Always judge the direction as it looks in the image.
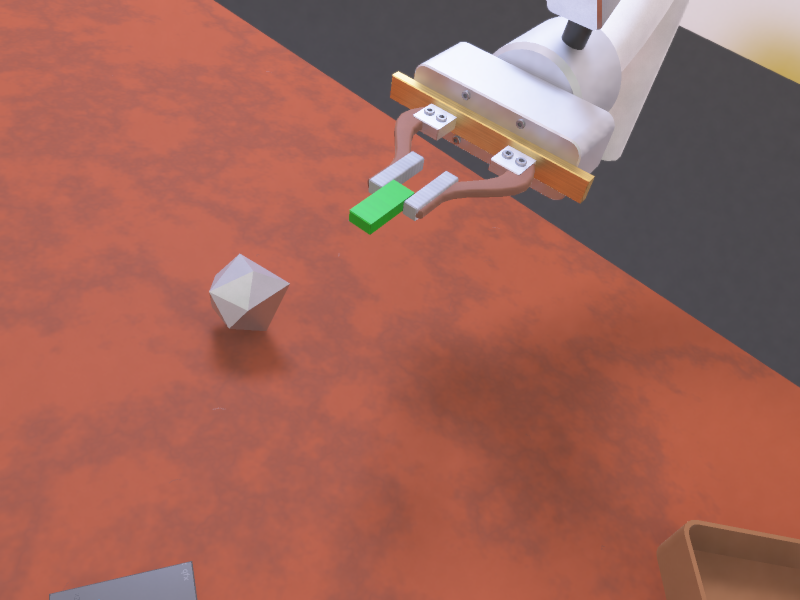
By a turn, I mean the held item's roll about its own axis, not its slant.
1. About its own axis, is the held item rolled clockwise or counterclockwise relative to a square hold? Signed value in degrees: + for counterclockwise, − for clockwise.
0
